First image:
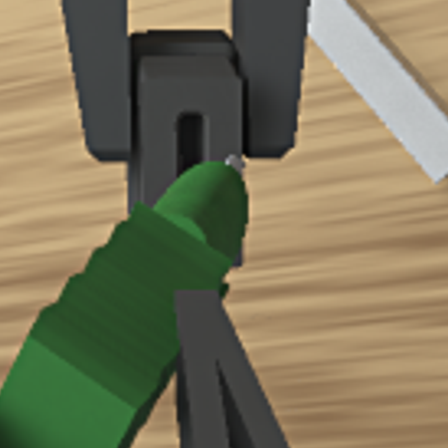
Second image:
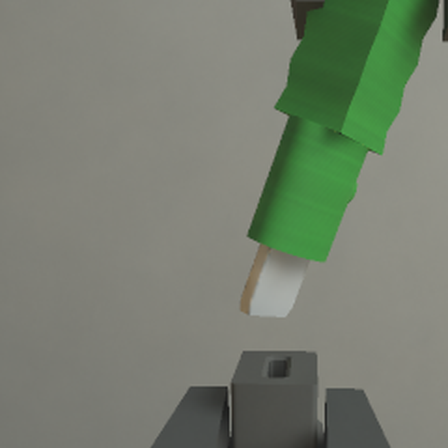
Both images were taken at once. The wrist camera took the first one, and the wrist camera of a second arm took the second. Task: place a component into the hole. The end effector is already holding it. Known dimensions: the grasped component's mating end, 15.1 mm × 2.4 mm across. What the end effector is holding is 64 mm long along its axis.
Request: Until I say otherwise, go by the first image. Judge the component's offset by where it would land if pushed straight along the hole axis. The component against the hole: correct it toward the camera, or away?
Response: toward the camera

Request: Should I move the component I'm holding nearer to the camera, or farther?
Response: I should move it nearer.

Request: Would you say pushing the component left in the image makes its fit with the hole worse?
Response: No

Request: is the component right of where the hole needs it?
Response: yes

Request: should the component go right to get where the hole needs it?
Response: no

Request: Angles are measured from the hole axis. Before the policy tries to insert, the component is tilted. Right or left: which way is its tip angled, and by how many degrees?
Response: Right, 19 degrees

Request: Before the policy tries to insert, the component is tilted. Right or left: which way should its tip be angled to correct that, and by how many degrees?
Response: Left, 19 degrees

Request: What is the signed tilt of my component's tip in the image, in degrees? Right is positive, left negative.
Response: 19°

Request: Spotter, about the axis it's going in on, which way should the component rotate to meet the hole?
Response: Counterclockwise

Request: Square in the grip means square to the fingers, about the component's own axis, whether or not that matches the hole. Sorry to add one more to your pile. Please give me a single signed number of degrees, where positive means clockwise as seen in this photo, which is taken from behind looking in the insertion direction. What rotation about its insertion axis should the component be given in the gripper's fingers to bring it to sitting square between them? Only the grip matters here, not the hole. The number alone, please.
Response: -28
